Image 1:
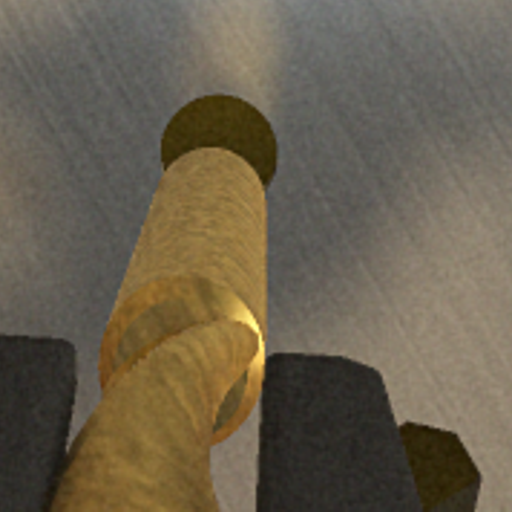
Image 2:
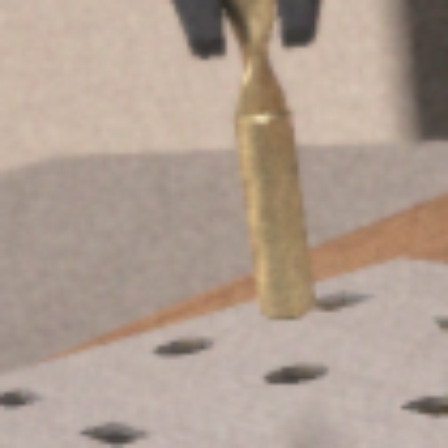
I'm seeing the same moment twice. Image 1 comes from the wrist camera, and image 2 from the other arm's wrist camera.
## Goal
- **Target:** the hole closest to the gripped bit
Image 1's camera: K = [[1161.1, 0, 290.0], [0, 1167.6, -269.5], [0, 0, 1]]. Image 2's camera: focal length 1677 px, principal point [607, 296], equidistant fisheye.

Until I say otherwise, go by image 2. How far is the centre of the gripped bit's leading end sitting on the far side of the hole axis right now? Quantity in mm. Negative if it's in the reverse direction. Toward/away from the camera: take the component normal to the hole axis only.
0.8
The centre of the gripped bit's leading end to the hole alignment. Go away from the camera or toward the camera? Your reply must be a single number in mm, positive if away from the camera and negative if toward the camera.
-0.8
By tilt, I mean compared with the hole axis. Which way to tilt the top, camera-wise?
Away from the camera.
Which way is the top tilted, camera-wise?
Toward the camera.
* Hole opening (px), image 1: [218, 154]
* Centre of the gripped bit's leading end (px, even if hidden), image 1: [210, 202]
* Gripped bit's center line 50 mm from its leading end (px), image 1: [159, 487]
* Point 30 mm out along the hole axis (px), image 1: [201, 287]
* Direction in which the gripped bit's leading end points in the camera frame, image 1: [-0.02, 0.13, 0.99]
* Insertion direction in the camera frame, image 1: [-0.02, 0.04, 1.00]
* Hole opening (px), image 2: [296, 374]
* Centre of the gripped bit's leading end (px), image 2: [288, 313]
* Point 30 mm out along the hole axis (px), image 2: [272, 207]
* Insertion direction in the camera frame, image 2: [0.09, 0.97, 0.24]
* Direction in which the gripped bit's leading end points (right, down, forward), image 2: [0.07, 0.94, 0.33]
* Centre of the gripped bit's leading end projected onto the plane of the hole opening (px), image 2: [297, 372]
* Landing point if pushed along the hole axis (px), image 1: [215, 162]
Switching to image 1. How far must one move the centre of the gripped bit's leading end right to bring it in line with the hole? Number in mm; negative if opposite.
0.2
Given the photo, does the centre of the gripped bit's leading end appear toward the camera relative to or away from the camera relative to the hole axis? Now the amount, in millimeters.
Away, 0.8 mm
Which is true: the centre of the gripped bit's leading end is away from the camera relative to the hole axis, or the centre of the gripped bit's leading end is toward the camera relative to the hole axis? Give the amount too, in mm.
Away, 0.8 mm
